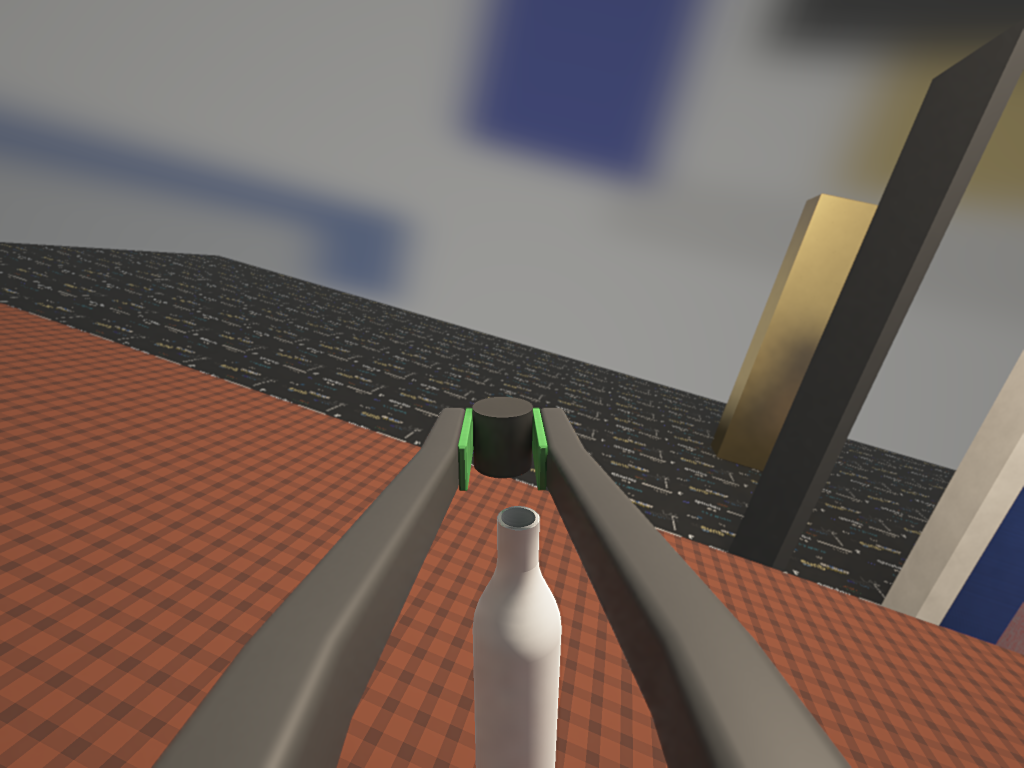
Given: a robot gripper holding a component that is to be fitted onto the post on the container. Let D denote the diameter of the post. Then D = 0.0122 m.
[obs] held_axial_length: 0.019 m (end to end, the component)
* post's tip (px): (518, 517)
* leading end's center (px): (502, 464)
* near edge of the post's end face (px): (518, 529)
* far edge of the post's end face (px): (518, 505)
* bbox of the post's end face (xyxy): [497, 505, 539, 529]
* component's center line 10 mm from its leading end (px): (502, 434)
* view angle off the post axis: 57°
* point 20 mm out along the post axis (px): (519, 453)
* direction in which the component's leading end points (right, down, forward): [-0.01, 0.96, 0.30]
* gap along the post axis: 9.5 mm
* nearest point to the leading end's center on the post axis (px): (518, 487)
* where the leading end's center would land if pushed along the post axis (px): (502, 492)
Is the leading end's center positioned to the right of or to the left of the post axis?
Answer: left
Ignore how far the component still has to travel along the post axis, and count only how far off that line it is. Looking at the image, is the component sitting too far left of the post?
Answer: Yes
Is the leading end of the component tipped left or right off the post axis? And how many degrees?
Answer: 0°
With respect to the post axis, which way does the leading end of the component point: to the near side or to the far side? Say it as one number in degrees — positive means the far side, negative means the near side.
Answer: 0
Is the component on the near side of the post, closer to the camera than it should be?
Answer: No
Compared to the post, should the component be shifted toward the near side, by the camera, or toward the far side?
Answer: Toward the near side, 13.9 mm.
